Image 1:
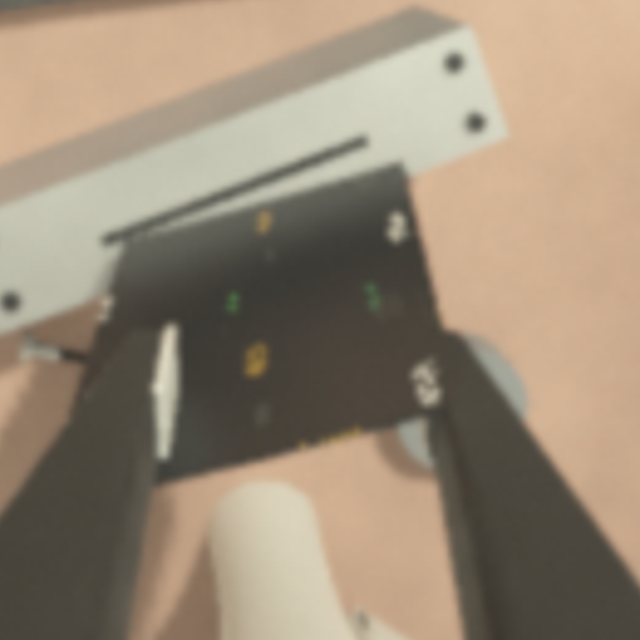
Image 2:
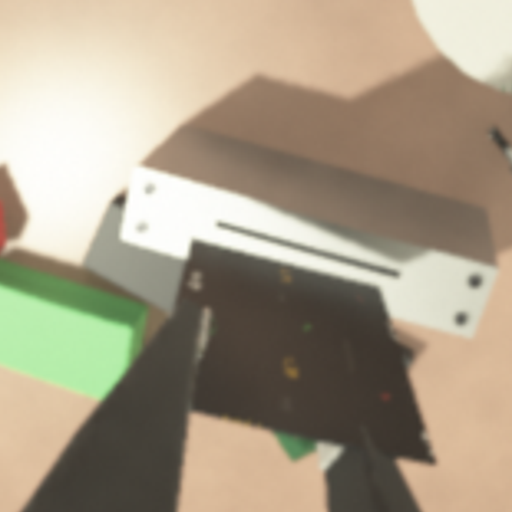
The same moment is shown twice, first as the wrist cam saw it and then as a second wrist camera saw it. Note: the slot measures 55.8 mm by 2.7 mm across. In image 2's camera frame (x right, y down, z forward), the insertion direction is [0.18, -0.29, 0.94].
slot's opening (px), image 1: (234, 191)
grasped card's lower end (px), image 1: (262, 203)
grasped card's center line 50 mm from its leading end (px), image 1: (254, 328)
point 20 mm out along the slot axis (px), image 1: (242, 217)
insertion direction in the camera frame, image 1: [-0.12, -0.11, 0.99]
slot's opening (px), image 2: (307, 249)
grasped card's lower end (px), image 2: (286, 262)
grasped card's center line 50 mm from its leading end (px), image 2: (292, 346)
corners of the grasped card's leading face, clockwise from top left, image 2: (196, 237), (375, 284), (374, 287), (195, 240)
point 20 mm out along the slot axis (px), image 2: (297, 278)
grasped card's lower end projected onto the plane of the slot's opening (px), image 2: (293, 243)
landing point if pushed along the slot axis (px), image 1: (255, 186)
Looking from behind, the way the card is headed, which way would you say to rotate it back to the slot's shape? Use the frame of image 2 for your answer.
Counterclockwise.
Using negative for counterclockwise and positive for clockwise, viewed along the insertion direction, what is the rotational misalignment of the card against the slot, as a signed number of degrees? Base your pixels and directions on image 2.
+2.5°
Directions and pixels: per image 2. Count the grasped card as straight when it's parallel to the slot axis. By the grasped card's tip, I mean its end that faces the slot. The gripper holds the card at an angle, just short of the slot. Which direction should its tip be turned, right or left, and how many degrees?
Right, 8.8 degrees
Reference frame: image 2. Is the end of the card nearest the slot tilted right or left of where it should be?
left
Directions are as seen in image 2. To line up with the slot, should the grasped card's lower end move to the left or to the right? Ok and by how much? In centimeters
right, 0.44 cm
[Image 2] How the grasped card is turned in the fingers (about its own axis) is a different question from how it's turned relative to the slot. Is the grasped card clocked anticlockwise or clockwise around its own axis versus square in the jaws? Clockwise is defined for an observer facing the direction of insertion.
anticlockwise
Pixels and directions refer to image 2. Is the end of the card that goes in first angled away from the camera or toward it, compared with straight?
away
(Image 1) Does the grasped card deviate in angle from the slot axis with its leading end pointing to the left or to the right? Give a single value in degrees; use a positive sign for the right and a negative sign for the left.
6.8
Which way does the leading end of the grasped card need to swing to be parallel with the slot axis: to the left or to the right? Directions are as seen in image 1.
left
